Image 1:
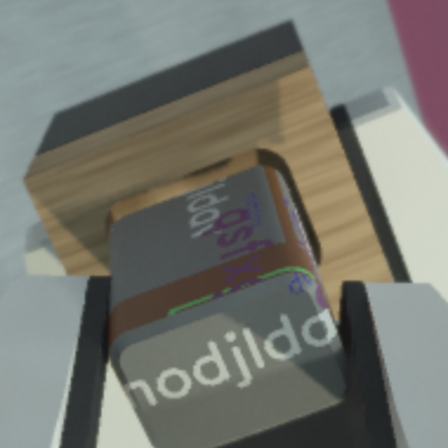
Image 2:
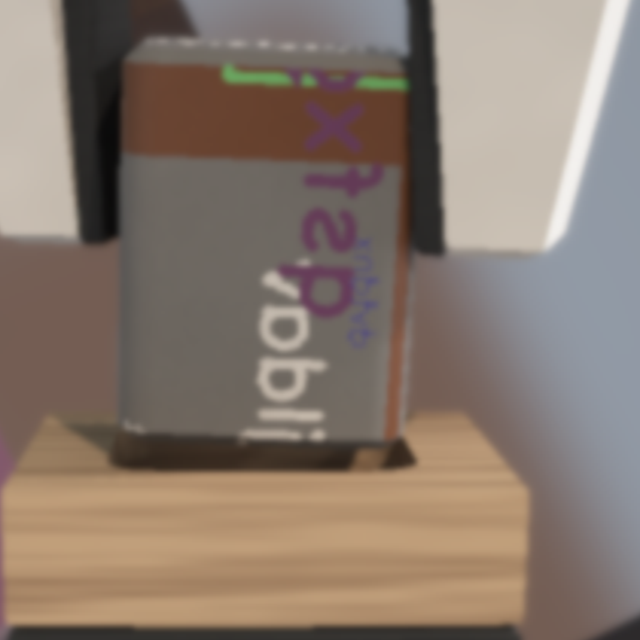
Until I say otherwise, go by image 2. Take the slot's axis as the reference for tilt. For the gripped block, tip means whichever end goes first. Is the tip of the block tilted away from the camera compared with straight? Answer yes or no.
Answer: yes
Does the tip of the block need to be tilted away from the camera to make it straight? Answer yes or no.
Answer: no
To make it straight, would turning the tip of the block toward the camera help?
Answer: Yes
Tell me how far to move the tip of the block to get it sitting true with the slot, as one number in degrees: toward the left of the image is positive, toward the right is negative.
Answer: -2°
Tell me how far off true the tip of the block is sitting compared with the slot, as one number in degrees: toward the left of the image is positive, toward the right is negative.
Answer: 2°
